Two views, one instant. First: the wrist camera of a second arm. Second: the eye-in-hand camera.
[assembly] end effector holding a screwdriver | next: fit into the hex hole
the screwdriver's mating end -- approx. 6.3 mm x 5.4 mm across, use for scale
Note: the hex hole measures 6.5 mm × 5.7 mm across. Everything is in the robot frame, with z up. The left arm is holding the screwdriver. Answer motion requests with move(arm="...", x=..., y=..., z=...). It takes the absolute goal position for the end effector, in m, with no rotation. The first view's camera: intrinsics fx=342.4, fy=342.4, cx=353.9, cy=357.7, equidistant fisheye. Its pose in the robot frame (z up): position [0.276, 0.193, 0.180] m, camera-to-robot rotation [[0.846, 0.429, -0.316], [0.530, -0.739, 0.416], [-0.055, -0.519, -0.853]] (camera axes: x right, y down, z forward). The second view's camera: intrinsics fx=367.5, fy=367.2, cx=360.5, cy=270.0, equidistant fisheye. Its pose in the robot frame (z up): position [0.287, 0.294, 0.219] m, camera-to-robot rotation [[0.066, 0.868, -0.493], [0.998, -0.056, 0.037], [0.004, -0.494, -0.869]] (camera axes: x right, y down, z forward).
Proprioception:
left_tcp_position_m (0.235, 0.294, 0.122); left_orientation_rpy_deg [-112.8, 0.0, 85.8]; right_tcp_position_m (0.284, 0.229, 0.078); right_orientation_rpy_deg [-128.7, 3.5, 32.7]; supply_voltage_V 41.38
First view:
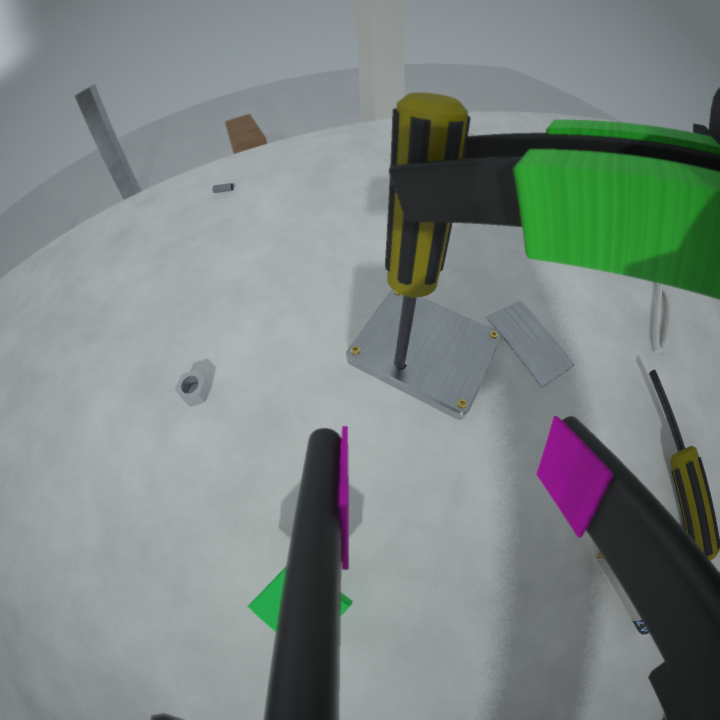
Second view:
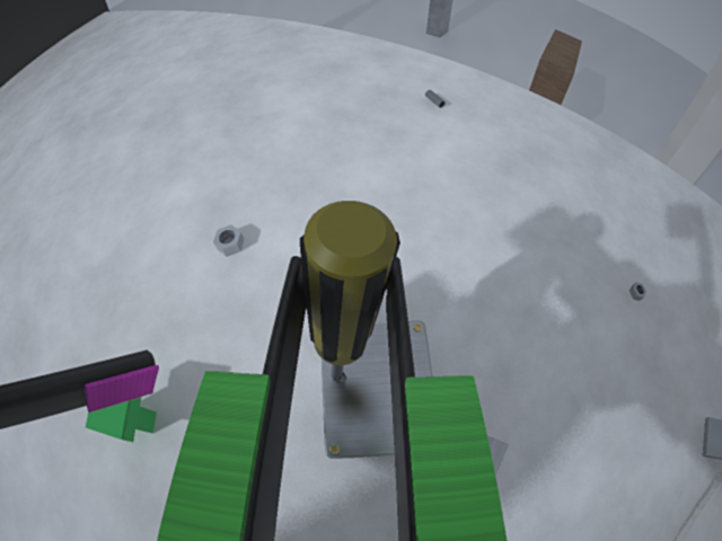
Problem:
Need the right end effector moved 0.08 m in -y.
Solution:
move(arm="right", x=0.284, y=0.149, z=0.078)
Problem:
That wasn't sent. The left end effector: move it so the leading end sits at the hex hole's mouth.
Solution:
move(arm="left", x=0.235, y=0.296, z=0.119)
